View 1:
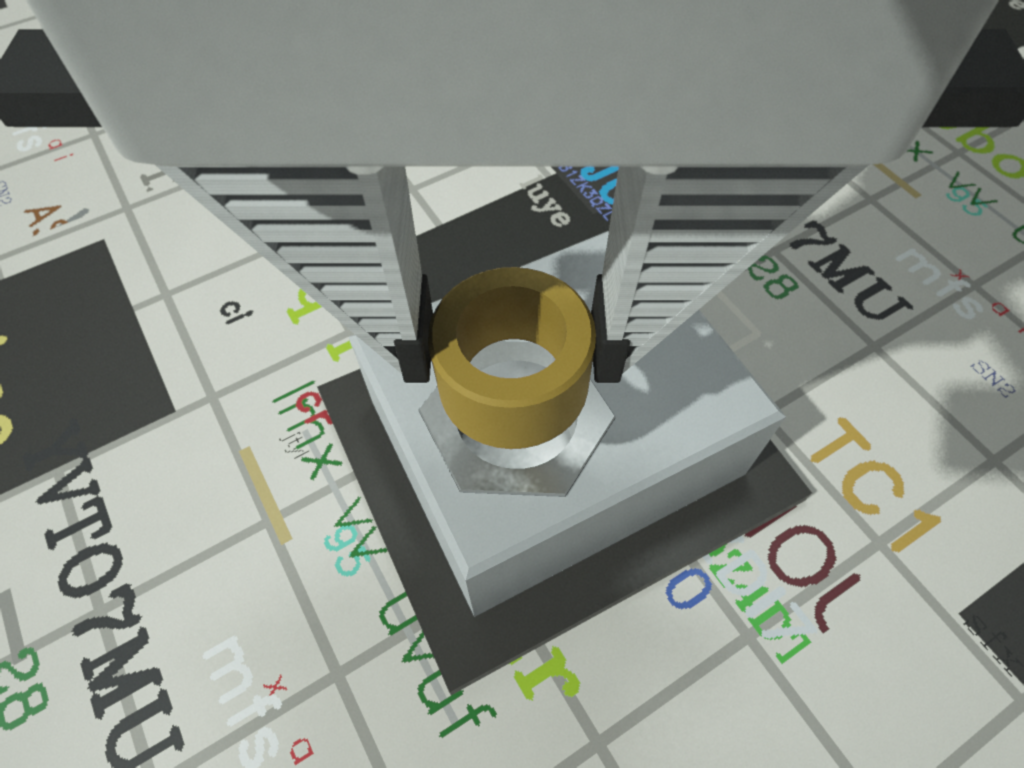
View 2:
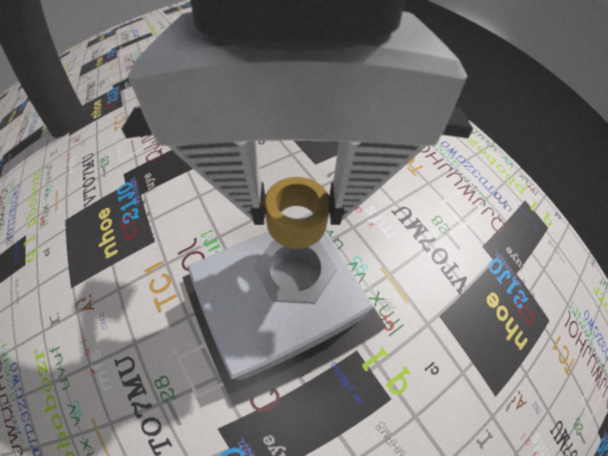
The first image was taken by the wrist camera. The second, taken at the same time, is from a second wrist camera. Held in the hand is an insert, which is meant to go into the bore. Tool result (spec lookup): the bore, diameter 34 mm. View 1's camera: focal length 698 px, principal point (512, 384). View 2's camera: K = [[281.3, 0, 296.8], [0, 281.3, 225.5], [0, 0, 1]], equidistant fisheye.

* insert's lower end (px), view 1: (513, 380)
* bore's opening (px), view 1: (516, 412)
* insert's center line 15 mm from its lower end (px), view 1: (512, 344)
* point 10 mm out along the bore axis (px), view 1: (516, 394)
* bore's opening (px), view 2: (295, 266)
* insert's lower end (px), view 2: (296, 222)
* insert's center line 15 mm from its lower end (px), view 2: (297, 206)
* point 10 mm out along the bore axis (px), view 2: (295, 260)
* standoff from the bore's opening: 36.6 mm
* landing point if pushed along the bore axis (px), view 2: (296, 251)
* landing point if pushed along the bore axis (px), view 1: (514, 450)

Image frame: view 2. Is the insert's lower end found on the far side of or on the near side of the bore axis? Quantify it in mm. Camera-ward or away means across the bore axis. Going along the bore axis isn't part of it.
11.5 mm to the far side

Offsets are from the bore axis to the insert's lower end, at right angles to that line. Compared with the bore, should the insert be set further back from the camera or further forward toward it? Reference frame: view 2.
Further forward

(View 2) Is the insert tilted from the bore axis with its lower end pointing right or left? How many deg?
1 deg left

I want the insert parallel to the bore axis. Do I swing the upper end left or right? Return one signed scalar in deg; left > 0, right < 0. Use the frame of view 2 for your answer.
1

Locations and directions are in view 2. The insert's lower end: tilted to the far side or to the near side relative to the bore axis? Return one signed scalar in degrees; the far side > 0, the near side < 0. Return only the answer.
-1
